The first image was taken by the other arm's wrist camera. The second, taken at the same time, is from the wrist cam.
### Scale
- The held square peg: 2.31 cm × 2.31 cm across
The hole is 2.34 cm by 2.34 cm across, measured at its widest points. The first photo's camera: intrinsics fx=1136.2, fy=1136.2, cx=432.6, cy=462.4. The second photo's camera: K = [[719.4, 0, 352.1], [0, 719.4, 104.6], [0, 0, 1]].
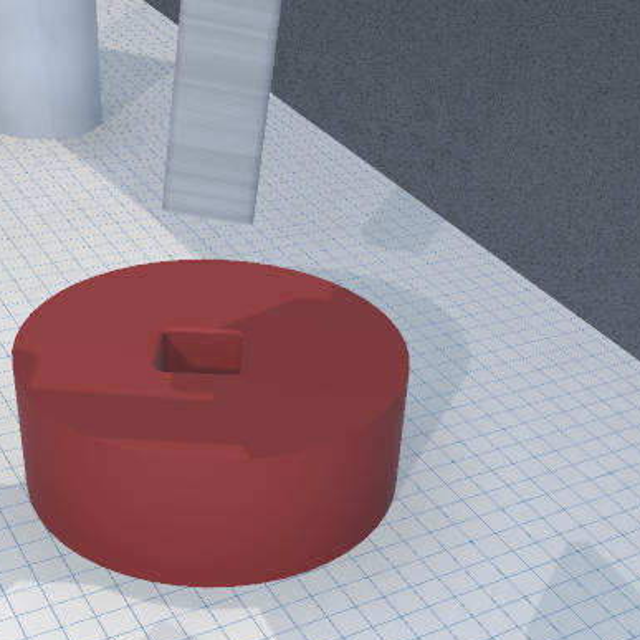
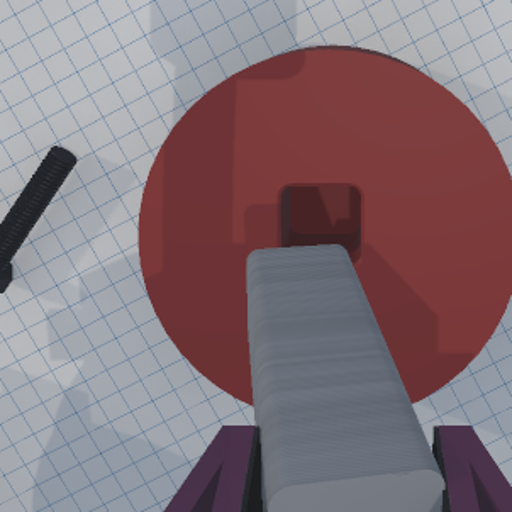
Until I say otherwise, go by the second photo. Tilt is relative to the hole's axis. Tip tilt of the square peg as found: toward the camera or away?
As found, the tip is tilted 4° toward the camera.

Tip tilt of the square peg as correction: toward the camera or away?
As correction, the tip should be tilted 4° away from the camera.

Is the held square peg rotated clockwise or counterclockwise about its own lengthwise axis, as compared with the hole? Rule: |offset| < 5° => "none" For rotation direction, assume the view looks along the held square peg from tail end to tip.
none

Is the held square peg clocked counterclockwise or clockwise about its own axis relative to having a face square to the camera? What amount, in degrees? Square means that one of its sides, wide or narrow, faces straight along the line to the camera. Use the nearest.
Clockwise, 11°

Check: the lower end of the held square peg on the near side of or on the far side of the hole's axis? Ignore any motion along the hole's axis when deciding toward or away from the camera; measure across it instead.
Far side
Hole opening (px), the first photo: [200, 350]
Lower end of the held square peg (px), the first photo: [209, 207]
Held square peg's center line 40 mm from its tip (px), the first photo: [227, 48]
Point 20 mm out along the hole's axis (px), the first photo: [199, 287]
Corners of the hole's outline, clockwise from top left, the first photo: [162, 327], [243, 331], [240, 373], [154, 369]
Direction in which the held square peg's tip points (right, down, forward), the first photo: [-0.19, 0.89, 0.41]
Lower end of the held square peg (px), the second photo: [297, 293]
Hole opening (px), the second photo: [320, 226]
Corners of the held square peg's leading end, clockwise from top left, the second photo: [246, 249], [347, 243], [347, 335], [248, 343]
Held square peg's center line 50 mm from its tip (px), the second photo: [330, 435]
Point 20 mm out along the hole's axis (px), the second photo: [317, 247]
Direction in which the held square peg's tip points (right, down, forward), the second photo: [-0.18, -0.21, 0.96]
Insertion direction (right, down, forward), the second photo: [0.00, -0.11, 0.99]
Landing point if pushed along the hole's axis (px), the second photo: [309, 236]
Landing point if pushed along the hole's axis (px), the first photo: [210, 356]

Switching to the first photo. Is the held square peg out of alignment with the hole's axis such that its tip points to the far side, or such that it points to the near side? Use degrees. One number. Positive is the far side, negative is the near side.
-10

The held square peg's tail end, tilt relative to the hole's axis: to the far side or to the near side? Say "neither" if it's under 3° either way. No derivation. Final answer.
Far side
